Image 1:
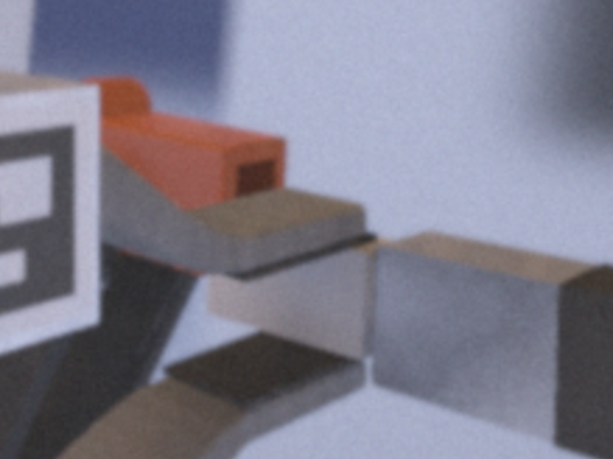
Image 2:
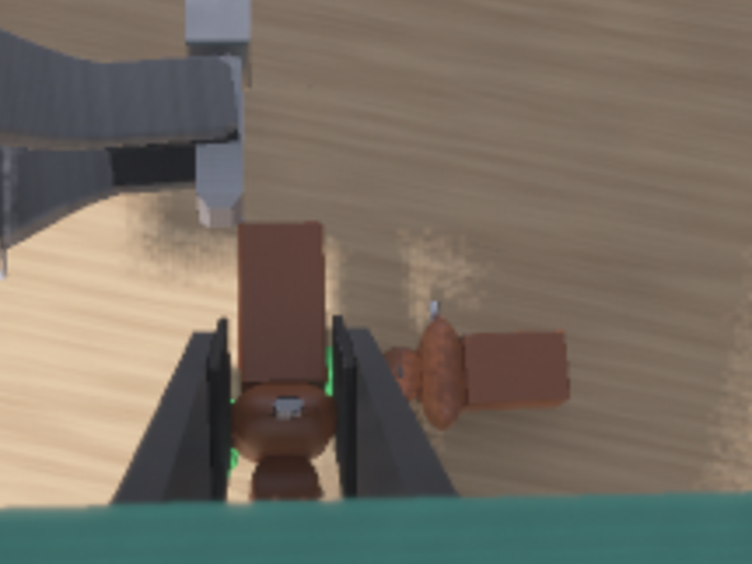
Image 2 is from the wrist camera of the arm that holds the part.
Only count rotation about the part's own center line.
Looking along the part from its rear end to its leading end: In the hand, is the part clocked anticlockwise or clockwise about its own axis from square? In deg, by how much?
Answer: 3° clockwise
